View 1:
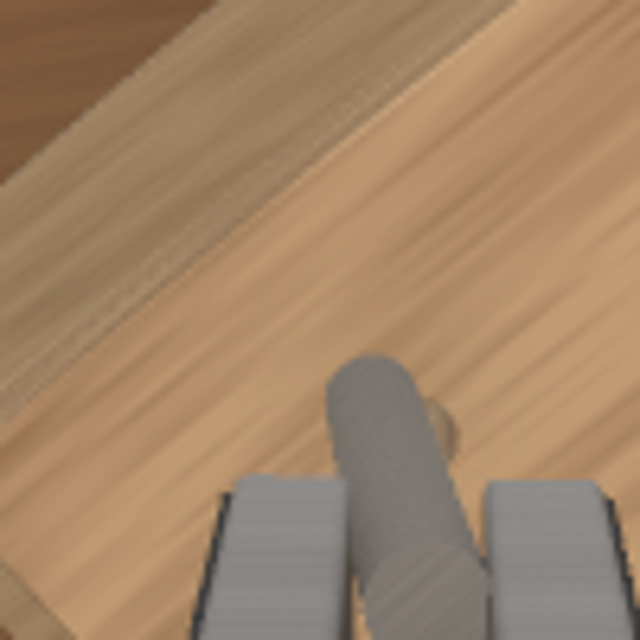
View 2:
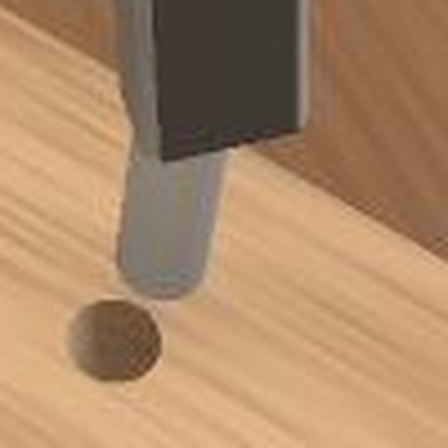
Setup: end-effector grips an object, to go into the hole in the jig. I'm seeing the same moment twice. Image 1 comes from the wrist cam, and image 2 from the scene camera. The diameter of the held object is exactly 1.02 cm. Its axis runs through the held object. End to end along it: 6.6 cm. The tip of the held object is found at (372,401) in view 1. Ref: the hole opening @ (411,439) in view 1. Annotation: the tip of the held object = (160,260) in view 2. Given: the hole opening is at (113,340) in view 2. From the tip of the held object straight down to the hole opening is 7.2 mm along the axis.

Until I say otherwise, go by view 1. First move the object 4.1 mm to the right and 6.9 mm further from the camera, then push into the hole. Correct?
No. Swing the object's tail end 3.6° to the left and 3.3° further from the camera, pivoting on its tip. Then make that move, and push it straight in.

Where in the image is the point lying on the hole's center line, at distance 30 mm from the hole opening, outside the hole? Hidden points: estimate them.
(418,535)

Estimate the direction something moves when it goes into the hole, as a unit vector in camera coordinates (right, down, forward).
[-0.16, -0.26, 0.95]

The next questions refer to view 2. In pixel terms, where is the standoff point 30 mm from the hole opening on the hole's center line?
(112,190)

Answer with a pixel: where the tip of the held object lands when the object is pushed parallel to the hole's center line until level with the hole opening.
(160,294)

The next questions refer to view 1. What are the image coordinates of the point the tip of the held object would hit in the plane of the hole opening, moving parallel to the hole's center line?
(371,381)
